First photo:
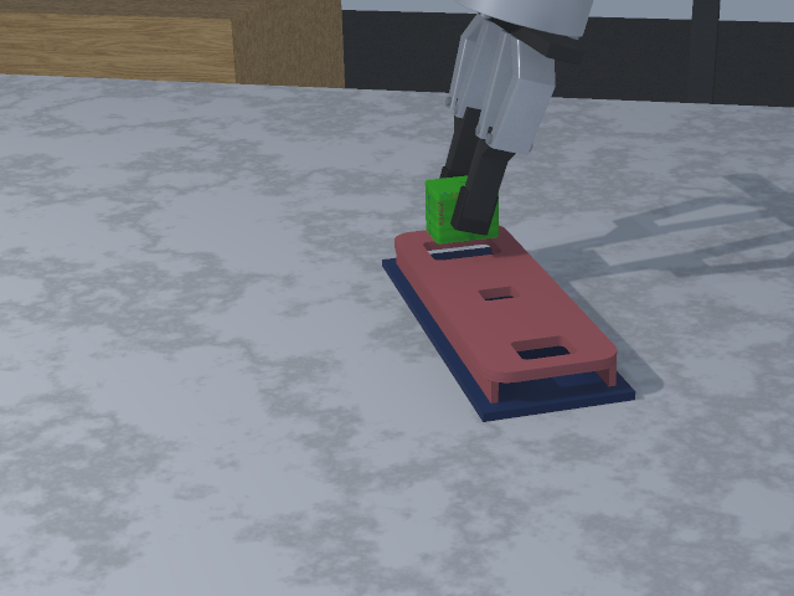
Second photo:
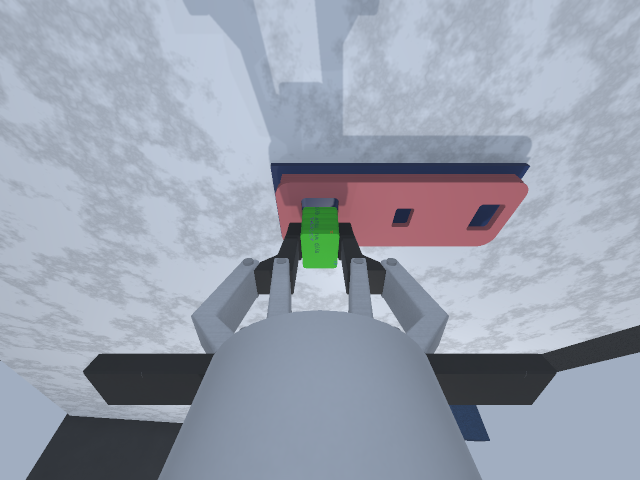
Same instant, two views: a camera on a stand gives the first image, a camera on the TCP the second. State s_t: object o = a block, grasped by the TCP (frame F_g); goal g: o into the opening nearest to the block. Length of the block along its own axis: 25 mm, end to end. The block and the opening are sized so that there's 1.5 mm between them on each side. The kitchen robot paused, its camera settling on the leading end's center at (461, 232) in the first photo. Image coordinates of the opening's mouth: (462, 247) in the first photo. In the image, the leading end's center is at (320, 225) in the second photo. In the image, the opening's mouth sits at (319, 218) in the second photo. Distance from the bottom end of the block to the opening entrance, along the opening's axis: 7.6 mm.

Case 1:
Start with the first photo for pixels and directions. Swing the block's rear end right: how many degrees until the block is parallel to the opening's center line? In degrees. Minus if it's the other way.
0
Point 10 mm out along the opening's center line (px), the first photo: (461, 228)
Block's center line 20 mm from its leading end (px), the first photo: (461, 193)
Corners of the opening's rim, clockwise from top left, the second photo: (300, 197), (339, 197), (336, 235), (303, 235)
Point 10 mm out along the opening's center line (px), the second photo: (319, 227)
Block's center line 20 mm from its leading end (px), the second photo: (320, 246)
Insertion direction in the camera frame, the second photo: [0.00, -0.70, 0.71]
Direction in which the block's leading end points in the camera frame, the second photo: [0.00, -0.70, 0.71]
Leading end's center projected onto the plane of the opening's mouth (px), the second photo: (320, 218)
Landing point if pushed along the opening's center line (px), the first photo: (462, 247)
